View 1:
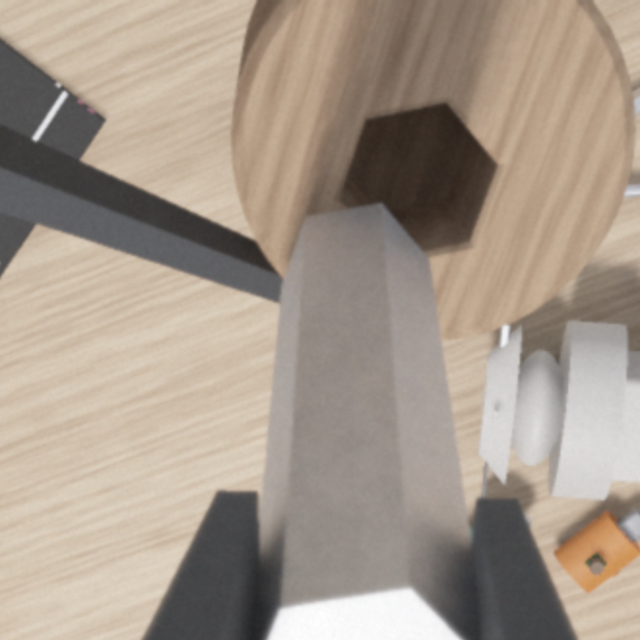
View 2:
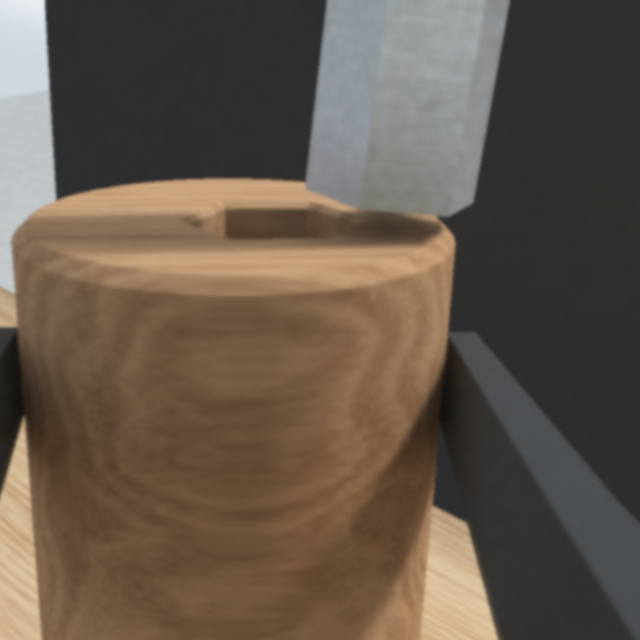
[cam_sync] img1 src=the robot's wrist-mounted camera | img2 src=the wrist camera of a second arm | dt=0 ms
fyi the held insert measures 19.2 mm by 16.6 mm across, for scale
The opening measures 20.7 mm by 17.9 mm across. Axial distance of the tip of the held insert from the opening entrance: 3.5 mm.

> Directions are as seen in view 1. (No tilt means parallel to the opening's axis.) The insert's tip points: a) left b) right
b
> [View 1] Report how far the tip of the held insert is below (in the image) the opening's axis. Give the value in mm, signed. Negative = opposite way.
10.5
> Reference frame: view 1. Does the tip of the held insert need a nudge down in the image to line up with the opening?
no
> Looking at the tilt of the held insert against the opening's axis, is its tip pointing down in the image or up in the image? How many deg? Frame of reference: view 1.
up, 4°
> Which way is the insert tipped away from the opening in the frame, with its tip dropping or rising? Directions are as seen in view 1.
rising
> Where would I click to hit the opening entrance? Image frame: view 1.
(418, 183)
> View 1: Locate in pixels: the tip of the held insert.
(355, 273)
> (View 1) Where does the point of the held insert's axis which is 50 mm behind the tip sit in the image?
(359, 444)
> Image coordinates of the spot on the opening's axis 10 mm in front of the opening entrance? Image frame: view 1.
(425, 200)
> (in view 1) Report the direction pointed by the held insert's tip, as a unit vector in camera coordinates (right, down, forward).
[0.00, -0.52, 0.86]
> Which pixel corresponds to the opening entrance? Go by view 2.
(273, 219)
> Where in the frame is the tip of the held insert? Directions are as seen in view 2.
(389, 196)
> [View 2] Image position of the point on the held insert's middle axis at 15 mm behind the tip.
(410, 56)
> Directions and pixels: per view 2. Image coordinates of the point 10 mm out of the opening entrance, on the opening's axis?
(275, 131)
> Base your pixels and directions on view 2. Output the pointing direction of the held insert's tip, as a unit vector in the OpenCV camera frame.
[-0.09, 0.92, 0.39]
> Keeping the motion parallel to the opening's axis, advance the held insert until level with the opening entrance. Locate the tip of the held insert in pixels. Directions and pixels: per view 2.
(387, 226)
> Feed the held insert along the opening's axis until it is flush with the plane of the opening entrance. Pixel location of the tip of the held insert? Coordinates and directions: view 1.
(354, 265)
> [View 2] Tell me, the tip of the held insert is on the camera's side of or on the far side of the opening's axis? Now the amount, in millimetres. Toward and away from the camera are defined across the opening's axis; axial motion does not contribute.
camera's side, 2.4 mm
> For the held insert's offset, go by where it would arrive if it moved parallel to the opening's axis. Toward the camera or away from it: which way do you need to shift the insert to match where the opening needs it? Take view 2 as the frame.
Away
